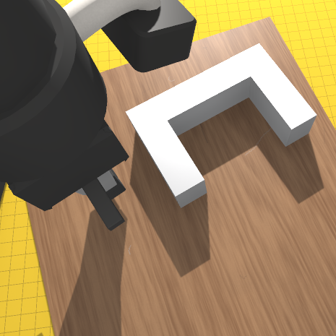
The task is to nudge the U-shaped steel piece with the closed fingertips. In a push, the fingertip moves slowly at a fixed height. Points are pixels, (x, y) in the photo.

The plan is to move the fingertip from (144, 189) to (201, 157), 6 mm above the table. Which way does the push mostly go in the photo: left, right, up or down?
right

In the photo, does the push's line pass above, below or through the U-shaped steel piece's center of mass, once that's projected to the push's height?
Below it

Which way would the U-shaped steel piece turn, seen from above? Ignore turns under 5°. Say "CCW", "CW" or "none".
CCW
